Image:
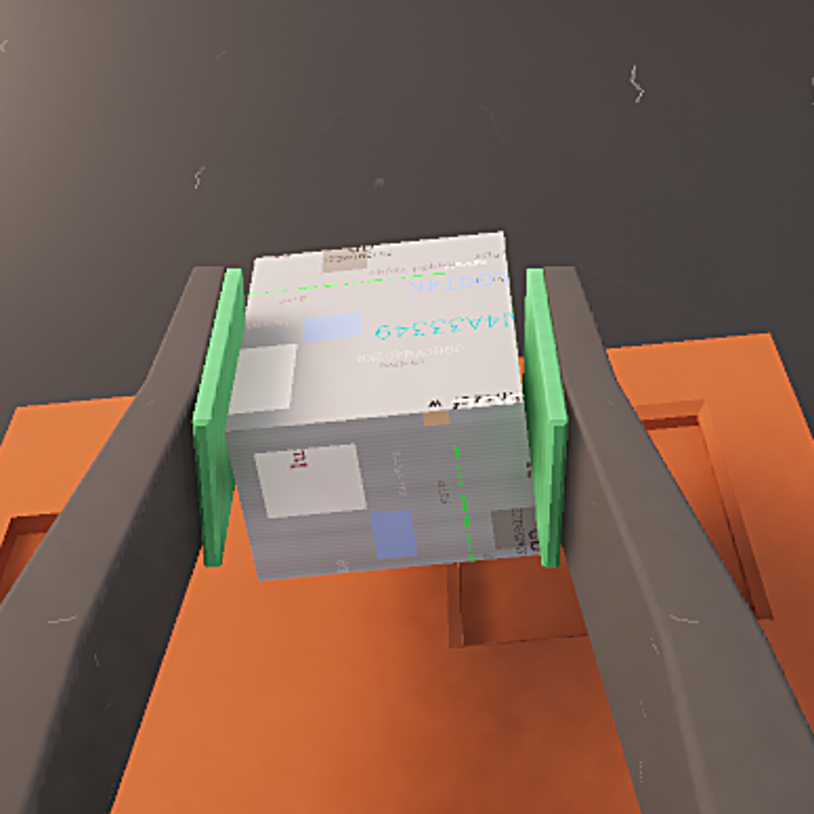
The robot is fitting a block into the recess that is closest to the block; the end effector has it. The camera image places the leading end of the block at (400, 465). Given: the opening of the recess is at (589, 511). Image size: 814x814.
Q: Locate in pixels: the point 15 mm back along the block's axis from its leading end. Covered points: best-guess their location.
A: (384, 374)
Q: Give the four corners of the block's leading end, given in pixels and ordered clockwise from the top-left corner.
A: (283, 391), (518, 367), (541, 554), (258, 581)
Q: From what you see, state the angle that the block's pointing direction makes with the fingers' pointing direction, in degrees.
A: 89
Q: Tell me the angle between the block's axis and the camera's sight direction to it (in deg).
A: 47
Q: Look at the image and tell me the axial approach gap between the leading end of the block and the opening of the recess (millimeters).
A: 18.1
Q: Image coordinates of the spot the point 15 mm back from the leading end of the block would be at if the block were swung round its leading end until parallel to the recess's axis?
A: (385, 374)
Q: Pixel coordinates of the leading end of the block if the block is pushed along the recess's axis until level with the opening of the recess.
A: (416, 566)
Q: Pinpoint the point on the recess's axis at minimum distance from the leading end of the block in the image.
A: (581, 410)
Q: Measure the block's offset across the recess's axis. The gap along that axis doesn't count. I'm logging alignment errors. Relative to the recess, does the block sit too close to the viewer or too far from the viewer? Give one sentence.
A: It sits too close to the viewer.
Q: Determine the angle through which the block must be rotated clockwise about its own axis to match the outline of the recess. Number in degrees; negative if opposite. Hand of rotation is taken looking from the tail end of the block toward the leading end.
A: 0
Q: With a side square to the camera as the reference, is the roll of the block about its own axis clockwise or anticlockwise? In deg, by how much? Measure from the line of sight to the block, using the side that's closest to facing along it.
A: 7 deg clockwise
